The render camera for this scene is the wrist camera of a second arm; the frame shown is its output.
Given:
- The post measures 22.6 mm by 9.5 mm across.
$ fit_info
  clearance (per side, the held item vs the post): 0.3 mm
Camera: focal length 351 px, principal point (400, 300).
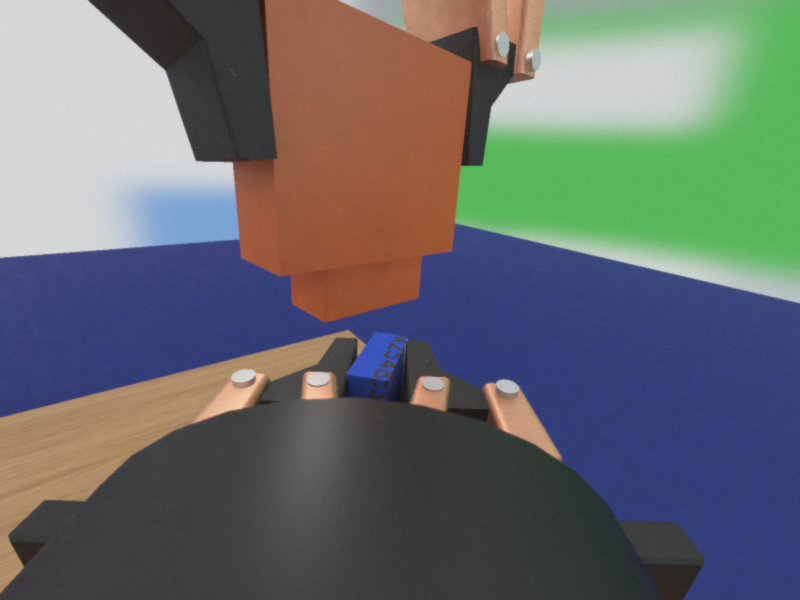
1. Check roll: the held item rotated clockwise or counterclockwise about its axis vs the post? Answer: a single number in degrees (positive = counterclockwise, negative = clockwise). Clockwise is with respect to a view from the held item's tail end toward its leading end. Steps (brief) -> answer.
Across its leading end, its midline runs from (306, 313) to (400, 291)
Matched to the post, that would run from (336, 321) to (374, 285)
So it's rolled about 34° clockwise
So: -34

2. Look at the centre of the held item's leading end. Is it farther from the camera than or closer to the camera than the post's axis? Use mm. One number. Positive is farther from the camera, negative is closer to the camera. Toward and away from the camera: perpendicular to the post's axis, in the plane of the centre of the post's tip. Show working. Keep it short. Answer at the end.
Leading end at (358, 301), post at (380, 353)
Gap along the axis ≈ 13.0 mm
Pushed straight on, it lands at (358, 350)
Its miss has a component of 2.4 px farther from the camera
Scale that way ≈ 1.98 px/mm
Offset = 2.4 / 1.98 = 1.2 mm
So: 1.2

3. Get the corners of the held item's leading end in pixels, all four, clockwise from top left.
(290, 303), (382, 284), (420, 298), (325, 323)

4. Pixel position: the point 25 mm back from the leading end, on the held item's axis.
(361, 188)

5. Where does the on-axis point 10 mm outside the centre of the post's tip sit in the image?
(382, 315)

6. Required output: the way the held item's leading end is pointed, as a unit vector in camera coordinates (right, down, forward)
[-0.06, 0.95, 0.32]

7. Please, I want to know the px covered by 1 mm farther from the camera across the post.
2.0
